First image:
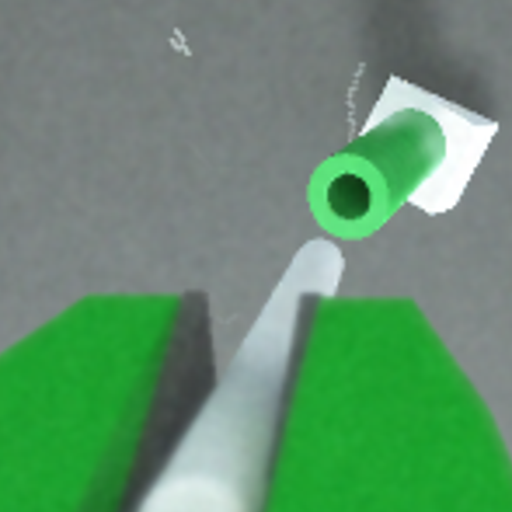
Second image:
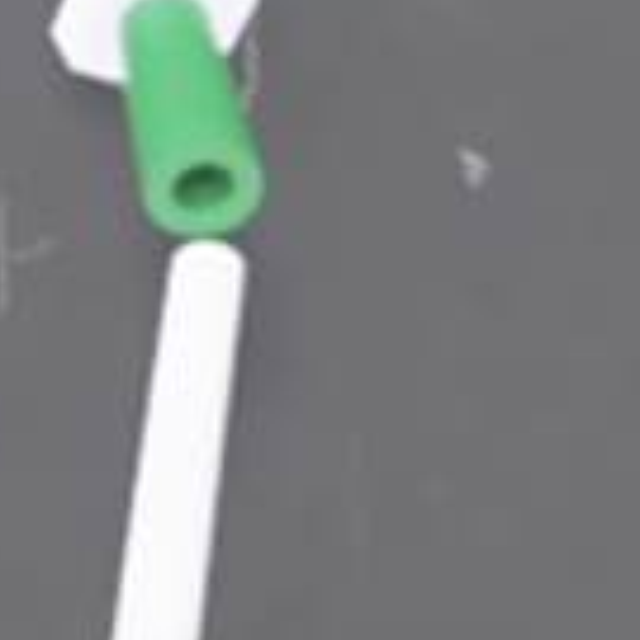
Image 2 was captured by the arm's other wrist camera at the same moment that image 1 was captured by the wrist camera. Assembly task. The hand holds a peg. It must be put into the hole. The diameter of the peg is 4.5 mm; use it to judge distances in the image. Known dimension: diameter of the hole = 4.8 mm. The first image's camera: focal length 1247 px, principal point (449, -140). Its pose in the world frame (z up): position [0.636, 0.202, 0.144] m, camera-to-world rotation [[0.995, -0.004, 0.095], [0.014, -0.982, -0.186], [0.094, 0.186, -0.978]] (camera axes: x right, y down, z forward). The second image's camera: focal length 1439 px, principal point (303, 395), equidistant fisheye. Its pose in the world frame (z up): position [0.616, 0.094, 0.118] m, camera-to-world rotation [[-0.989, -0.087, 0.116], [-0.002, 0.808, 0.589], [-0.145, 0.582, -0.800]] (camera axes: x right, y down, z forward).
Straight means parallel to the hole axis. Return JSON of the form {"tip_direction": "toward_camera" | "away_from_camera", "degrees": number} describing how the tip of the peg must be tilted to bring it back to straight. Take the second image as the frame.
{"tip_direction": "away_from_camera", "degrees": 8}
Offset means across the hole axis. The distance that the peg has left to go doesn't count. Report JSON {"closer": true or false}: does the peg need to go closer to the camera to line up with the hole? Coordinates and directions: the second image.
{"closer": false}
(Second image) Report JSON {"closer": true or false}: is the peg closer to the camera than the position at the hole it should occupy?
{"closer": true}
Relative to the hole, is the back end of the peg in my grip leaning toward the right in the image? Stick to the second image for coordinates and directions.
No
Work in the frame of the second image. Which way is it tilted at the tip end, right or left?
right
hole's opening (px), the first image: (348, 196)
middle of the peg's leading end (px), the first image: (319, 263)
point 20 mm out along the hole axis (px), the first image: (274, 257)
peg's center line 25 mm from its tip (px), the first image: (294, 316)
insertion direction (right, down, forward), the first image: [0.25, -0.01, 0.97]
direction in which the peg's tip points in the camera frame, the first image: [-0.03, 0.16, 0.99]
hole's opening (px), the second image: (203, 189)
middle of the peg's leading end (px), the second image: (209, 263)
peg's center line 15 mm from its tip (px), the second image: (182, 451)
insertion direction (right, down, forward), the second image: [-0.20, -0.71, 0.68]
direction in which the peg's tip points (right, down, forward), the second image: [0.07, -0.83, 0.56]
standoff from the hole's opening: 12 mm
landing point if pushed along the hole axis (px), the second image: (185, 160)
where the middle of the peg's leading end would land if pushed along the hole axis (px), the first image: (359, 226)
